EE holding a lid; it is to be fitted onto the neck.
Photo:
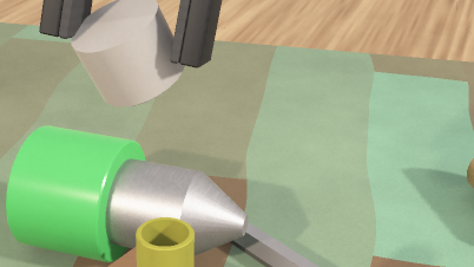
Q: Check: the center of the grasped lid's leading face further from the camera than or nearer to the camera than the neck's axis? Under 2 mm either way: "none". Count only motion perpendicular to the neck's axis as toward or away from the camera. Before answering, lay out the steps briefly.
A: Lower end at (143, 78), neck at (165, 232)
Gap along the axis ≈ 24.7 mm
Pushed straight on, it lands at (145, 197)
Its miss has a component of 36.0 px further from the camera
Scale that way ≈ 2.93 px/mm
Offset = 36.0 / 2.93 = 12.3 mm
Answer: Further
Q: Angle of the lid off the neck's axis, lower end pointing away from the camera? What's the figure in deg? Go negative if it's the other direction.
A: 10
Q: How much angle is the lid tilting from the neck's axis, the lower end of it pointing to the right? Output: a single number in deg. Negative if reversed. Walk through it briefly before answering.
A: Lower end at (143, 78)
10 mm back along its center line: (119, 32)
If it were straight, that would be at (142, 24)
The difference has a component of 23.4 px to the left
At about 5.89 px/mm, that's 23.4 / 5.89 = 4.0 mm
Its tail end leans asin(4.0 / 10) = 24° that way, so its lower end points to the right
Answer: 24
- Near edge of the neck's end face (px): (165, 249)
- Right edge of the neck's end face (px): (194, 232)
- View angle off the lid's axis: 60°
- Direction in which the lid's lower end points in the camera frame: [0.36, 0.72, 0.60]
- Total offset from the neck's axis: 12.7 mm
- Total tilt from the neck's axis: 25°
